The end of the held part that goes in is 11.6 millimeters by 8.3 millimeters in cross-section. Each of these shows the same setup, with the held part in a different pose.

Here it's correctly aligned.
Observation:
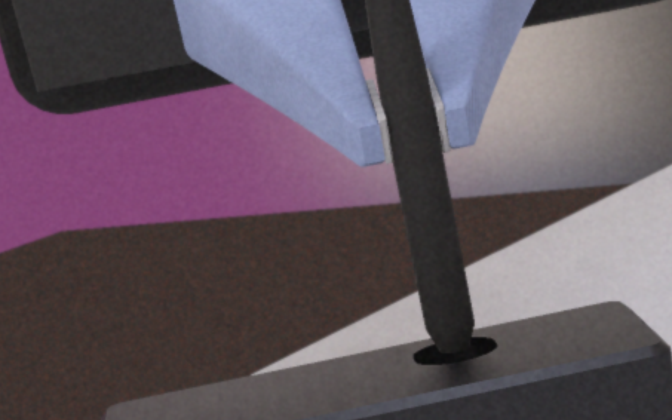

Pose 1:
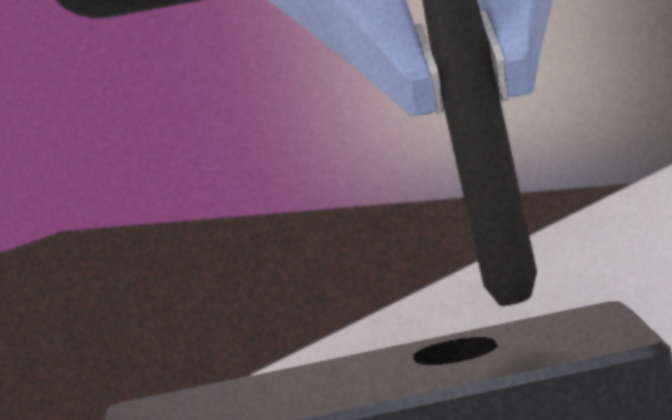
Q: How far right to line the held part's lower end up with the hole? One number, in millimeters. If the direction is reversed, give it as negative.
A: -11.8

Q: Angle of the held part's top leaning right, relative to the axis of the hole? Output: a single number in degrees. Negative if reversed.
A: -2

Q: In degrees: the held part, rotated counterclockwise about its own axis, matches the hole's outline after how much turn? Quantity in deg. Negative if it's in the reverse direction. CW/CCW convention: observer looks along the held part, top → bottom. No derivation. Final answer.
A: 29

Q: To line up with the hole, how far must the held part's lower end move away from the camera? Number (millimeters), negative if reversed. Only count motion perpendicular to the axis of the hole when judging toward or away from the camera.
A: -1.9

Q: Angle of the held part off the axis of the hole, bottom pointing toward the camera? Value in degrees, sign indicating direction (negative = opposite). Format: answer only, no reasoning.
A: 3
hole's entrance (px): (454, 350)
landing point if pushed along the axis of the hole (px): (521, 335)

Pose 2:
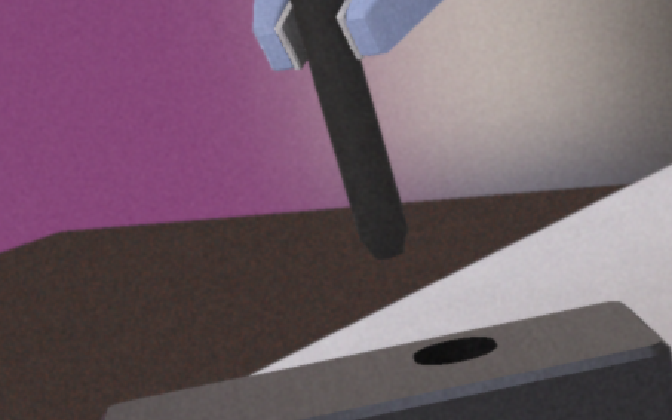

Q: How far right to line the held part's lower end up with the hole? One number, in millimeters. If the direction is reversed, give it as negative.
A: 7.8

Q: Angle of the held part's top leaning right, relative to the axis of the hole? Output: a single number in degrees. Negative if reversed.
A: -4

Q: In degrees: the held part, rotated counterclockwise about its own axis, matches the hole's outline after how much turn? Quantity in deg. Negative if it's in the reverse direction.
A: 0

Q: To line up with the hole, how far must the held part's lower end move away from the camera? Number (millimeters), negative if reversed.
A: 0.9

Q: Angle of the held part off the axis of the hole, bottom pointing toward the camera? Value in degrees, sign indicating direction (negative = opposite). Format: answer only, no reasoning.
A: -7
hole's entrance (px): (454, 350)
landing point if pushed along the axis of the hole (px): (410, 360)

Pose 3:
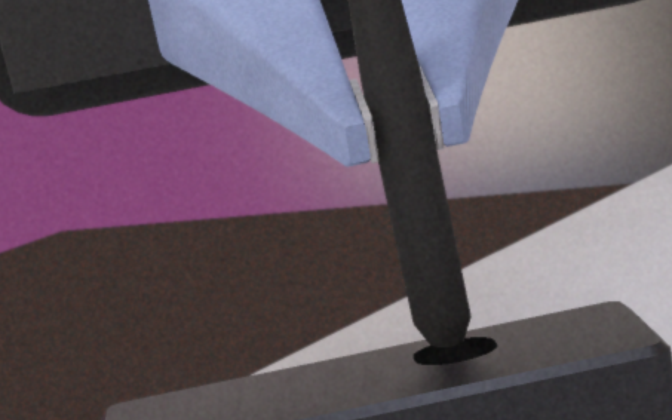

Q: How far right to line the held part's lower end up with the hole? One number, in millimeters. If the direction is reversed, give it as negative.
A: 1.1

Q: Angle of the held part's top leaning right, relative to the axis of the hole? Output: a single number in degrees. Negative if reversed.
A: -1

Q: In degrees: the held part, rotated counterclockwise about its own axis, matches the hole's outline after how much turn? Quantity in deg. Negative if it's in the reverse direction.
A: -28

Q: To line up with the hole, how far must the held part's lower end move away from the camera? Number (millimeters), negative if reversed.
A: -1.4

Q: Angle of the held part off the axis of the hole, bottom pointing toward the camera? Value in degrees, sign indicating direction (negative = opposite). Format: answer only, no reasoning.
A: -4
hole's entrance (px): (454, 350)
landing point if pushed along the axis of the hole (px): (448, 350)

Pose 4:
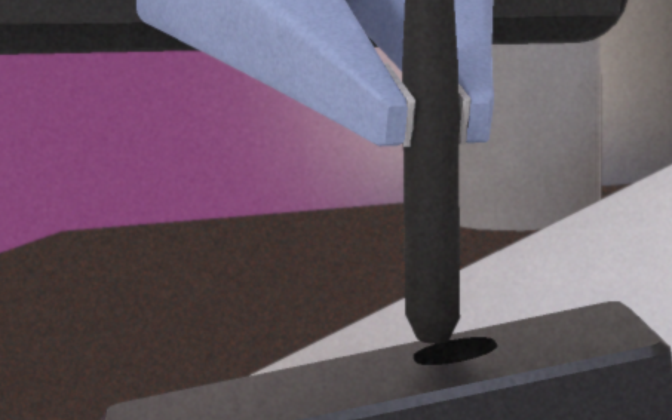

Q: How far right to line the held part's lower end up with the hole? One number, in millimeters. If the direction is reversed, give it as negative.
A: 3.3

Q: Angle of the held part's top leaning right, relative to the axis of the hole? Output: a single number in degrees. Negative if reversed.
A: 10

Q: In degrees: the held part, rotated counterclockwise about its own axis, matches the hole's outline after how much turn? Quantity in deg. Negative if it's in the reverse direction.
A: -13

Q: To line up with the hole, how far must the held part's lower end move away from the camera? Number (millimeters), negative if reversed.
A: -2.1

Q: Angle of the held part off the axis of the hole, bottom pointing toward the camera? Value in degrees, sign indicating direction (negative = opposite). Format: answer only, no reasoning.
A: 1
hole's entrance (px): (454, 350)
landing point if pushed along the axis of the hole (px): (435, 351)

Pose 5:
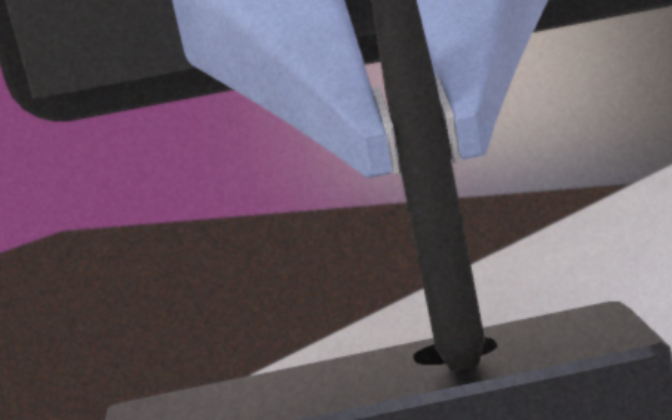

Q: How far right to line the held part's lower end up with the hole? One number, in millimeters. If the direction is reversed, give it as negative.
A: -1.1

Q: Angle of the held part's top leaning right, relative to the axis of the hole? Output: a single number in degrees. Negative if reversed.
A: 0

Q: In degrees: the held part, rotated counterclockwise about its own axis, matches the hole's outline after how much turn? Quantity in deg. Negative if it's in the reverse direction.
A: 3

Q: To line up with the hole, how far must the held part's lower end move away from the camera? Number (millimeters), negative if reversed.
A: 12.0

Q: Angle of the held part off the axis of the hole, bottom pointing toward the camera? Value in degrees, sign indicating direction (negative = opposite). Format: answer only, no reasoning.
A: 0
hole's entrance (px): (454, 350)
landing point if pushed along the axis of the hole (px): (464, 365)

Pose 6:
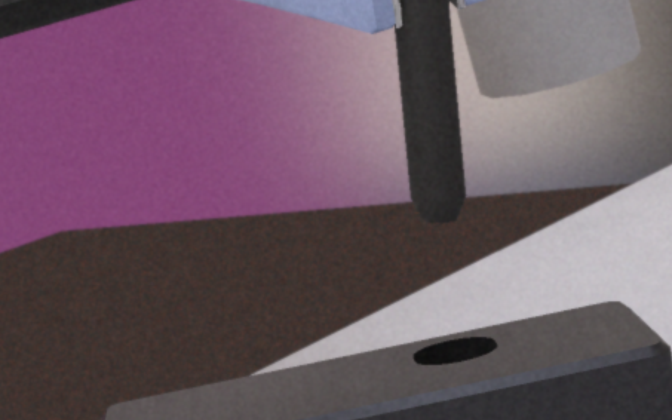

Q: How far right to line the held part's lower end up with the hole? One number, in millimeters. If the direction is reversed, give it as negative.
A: -1.8

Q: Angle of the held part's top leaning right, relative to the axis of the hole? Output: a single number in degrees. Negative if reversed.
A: 6

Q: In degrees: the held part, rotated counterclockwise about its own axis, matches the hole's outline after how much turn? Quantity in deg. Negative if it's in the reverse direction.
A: -13

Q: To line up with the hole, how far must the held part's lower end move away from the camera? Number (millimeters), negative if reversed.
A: -0.1

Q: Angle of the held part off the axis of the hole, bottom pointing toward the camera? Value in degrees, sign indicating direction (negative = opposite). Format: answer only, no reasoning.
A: 2
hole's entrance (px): (454, 350)
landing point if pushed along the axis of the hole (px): (465, 348)

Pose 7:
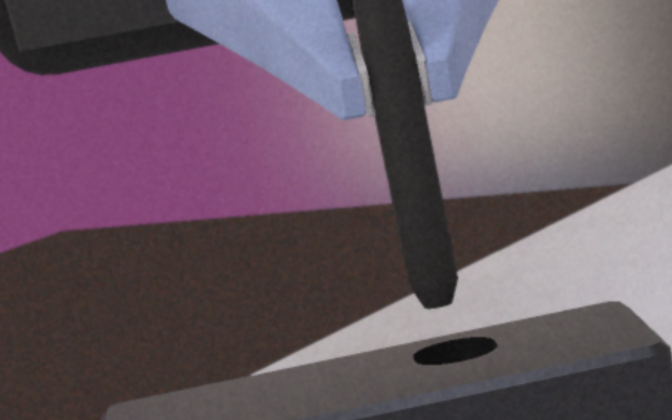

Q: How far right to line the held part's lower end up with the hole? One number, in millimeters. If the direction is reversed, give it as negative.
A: 1.4

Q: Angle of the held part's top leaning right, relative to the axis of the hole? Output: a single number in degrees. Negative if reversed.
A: 0

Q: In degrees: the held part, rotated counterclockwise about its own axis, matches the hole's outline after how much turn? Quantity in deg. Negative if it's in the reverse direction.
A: 0

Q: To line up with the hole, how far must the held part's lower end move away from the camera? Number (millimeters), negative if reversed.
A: 0.2

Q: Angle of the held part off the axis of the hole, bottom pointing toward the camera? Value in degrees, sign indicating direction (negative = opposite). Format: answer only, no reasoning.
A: 0
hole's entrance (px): (454, 350)
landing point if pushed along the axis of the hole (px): (447, 352)
